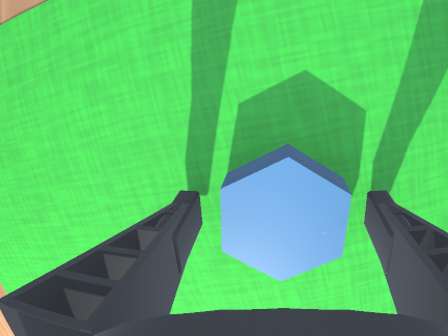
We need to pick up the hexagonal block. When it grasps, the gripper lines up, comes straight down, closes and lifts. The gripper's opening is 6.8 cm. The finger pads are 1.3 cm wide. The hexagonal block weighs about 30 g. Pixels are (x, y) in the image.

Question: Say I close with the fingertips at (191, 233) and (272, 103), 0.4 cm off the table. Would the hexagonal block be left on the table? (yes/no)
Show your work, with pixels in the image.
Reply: Way in: clear.
The fingers overlap it by 1.2 cm from their tips.
They meet a corner or a slope.
That's too steep for friction to hold.
Answer: yes
